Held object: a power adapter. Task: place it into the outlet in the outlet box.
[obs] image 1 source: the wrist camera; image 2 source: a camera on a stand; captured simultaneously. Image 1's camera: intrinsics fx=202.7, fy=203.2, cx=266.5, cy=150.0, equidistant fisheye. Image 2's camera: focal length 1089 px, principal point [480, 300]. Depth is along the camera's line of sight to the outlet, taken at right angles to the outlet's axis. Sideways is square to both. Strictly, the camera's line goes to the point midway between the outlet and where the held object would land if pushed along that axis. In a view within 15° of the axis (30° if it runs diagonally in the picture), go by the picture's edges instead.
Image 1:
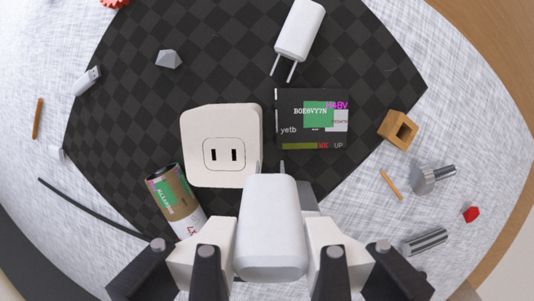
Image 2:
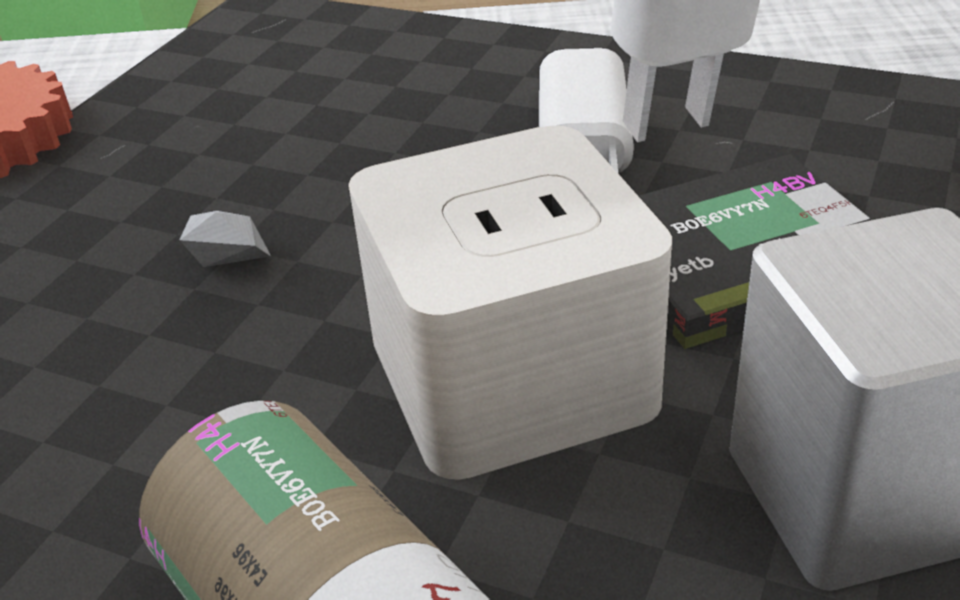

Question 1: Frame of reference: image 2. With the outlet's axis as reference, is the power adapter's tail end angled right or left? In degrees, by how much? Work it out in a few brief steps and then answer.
Tip at [665, 125]
20 mm back along its center line: [681, 30]
If it were straight, that would be at [670, 21]
The difference has a component of 9.7 px right
At about 6.0 px/mm, that's 9.7 / 6.0 = 1.6 mm
Its tail end leans asin(1.6 / 20) = 5° that way, so its tip points left
Answer: right, 5 degrees
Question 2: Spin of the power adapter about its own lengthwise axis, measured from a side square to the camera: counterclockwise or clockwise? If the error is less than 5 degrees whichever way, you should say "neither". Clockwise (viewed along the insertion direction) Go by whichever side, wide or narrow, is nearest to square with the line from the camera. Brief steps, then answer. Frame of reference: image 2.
Across its tip, its midline runs from [629, 133] to [700, 117]
Square to the camera, that would run from [626, 119] to [704, 130]
So it's rolled about 32° counterclockwise
Answer: counterclockwise
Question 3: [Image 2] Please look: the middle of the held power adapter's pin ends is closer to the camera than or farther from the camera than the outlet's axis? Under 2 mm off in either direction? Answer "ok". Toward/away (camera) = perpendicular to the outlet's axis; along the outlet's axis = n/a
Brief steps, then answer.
Image 2: tip at [665, 125], outlet at [520, 213]
Image 1: tip at [269, 165], outlet at [223, 154]
Let g be the gap along the axis, d the offset away from image 2's camera, and s the offset to the right in image 2
s ≈ 26.1 mm
In image 2 it looks 14.8 mm out along the axis: 0.83 g + 0.56 d - 0.04 s = 14.8
In image 1 it looks -9.4 mm out along the axis: 0.39 g - 0.9 d - 0.19 s = -9.4
Solving: g = 12.2 mm, d = 10.2 mm
Answer: farther
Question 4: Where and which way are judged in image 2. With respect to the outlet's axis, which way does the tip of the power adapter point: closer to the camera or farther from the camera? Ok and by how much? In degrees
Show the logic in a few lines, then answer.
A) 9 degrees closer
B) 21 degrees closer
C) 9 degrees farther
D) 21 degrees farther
Tip at [665, 125]
20 mm back along its center line: [681, 30]
If it were straight, that would be at [670, 21]
The difference has a component of 7.6 px closer to the camera
At about 2.56 px/mm, that's 7.6 / 2.56 = 3.0 mm
Its tail end leans asin(3.0 / 20) = 9° that way, so its tip points farther from the camera
Answer: C
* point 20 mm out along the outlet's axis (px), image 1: [215, 167]
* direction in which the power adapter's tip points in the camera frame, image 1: [0.01, -0.46, 0.89]
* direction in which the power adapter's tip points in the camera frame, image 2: [-0.01, 0.68, 0.74]
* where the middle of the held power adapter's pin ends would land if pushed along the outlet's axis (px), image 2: [662, 182]
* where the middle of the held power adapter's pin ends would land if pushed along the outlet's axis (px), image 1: [270, 157]
